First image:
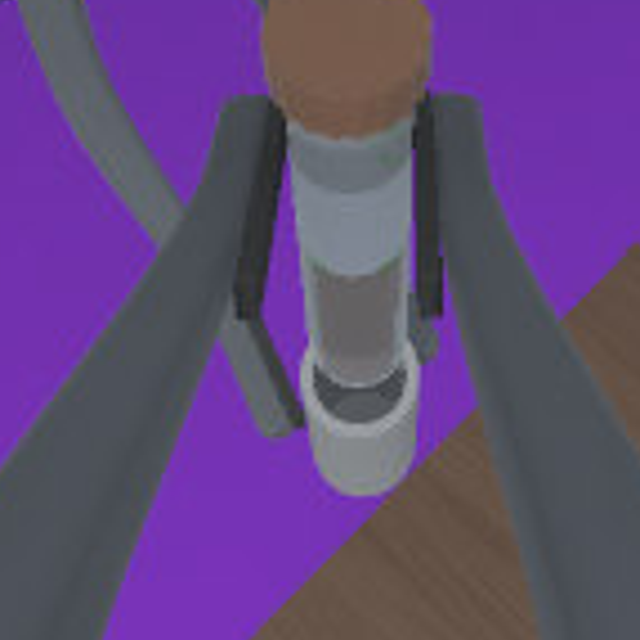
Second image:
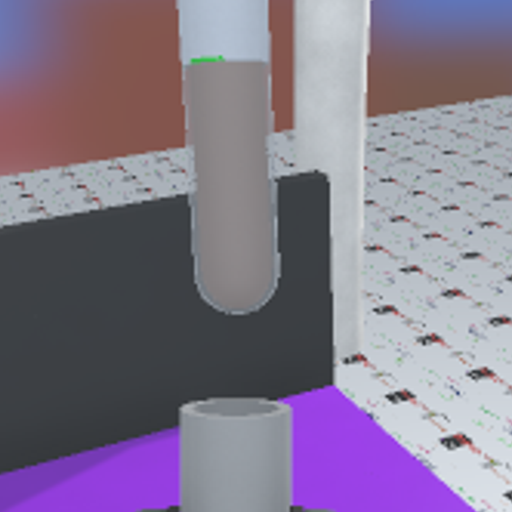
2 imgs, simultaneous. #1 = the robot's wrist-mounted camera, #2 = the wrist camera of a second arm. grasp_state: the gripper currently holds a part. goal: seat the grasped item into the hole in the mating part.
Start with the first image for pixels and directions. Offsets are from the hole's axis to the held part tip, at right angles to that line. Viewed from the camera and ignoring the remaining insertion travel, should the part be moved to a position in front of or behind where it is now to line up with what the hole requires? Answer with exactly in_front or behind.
behind
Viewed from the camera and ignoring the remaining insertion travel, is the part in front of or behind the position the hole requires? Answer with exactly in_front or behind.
in_front
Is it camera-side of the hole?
Yes.
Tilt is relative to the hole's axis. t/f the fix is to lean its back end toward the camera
true
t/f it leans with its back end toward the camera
false
